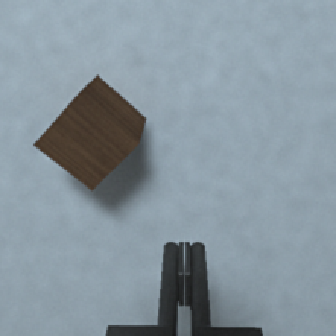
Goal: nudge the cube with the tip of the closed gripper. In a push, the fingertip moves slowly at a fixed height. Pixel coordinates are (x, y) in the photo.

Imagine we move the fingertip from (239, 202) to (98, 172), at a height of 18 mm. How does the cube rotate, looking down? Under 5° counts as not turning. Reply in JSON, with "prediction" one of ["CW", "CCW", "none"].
{"prediction": "CW"}
